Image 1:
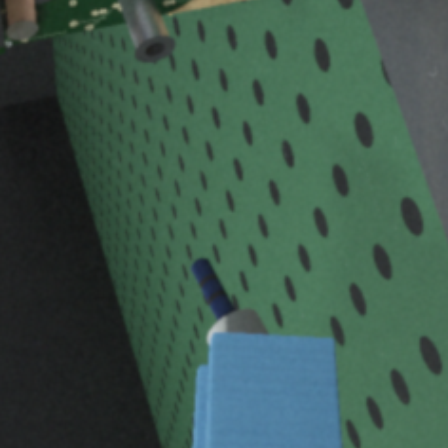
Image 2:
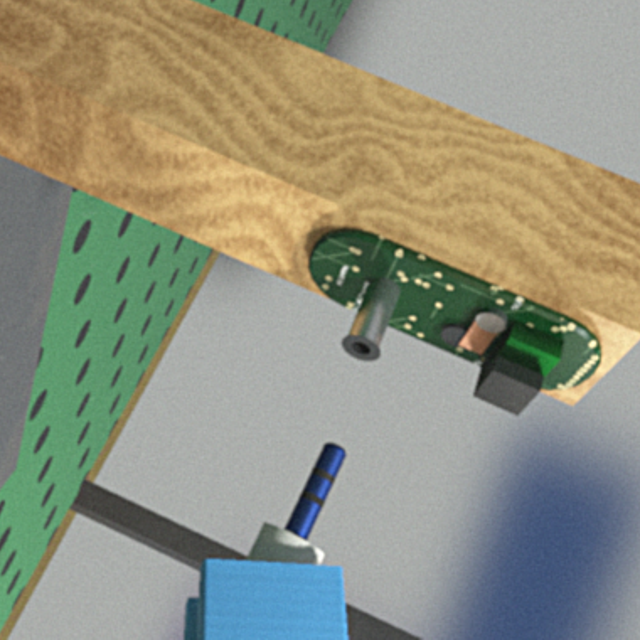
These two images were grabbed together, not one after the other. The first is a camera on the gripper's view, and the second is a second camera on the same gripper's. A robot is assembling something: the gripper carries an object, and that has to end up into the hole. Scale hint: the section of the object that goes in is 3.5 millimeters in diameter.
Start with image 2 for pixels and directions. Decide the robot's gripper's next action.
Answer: Swing the object's rear end 4° to the right and 16° nearer to the camera, pivoting on its tip. Move the object 2.0 mm to the left and 21.2 mm further from the camera. Then push it straight in.

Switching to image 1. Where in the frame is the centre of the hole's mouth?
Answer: (155, 49)

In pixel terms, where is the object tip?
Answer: (198, 262)

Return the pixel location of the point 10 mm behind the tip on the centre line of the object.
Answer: (222, 308)

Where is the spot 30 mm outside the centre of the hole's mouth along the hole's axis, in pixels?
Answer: (213, 199)

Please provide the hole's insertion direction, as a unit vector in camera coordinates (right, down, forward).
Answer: [-0.37, -0.78, 0.51]

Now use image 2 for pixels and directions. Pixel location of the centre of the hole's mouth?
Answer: (361, 348)

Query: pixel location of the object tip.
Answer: (336, 446)

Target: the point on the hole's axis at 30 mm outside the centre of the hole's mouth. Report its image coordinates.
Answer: (305, 491)

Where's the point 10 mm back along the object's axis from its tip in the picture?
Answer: (306, 511)

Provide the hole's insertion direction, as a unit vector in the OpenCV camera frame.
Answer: [0.37, -0.70, 0.62]

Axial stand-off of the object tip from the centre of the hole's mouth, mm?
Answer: 31.5 mm

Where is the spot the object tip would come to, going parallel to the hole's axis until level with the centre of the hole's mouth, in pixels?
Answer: (397, 284)

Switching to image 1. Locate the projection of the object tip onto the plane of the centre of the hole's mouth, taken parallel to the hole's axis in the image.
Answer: (145, 114)

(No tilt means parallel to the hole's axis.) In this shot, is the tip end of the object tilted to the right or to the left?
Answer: It's tilted to the left.

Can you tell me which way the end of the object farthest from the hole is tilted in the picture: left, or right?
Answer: Right
